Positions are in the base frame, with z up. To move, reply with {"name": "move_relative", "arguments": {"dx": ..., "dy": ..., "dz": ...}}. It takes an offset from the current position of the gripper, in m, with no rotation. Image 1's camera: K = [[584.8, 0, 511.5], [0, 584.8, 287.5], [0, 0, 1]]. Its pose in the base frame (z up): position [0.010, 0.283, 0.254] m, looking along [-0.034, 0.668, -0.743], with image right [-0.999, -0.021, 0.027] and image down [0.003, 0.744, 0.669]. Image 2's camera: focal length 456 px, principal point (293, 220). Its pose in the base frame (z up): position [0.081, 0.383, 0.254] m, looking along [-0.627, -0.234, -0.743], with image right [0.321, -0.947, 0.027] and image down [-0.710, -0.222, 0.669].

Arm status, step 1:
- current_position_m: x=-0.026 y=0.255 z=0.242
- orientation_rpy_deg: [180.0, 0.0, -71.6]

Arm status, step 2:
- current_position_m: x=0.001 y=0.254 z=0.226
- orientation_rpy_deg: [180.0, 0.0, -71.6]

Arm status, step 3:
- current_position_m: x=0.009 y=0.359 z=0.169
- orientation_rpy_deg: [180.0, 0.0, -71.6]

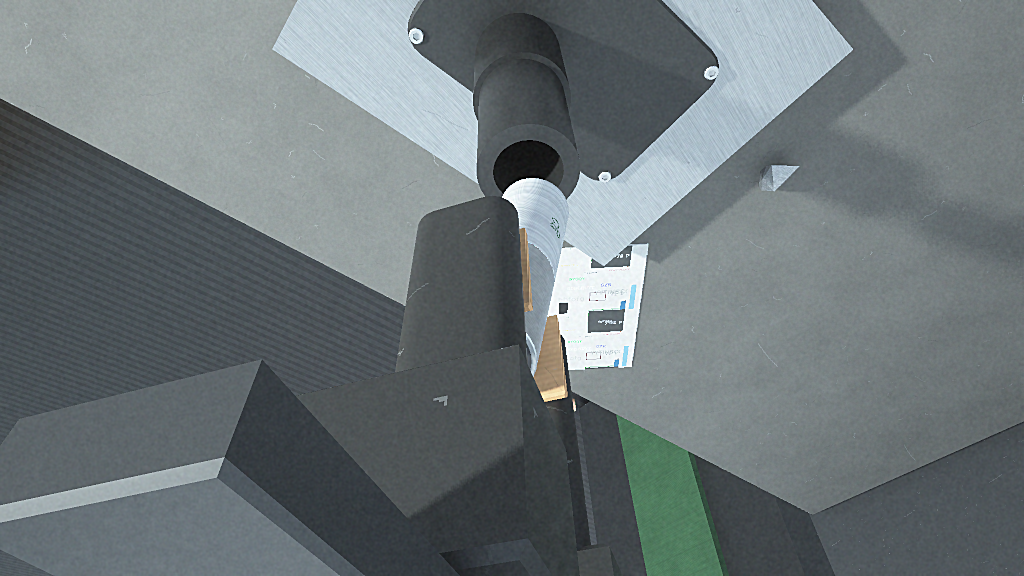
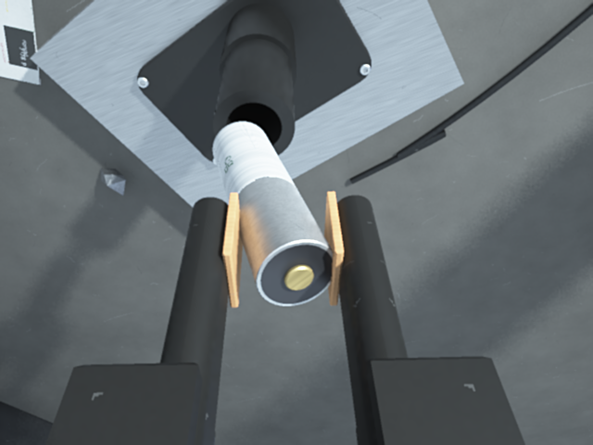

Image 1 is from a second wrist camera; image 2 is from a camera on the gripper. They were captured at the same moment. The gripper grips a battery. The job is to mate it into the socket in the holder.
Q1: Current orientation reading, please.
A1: [180.0, 0.0, -71.6]
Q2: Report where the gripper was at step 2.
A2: x=0.001 y=0.254 z=0.226
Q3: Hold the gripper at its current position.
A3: {"name": "move_relative", "arguments": {"dx": 0.000, "dy": 0.000, "dz": 0.000}}
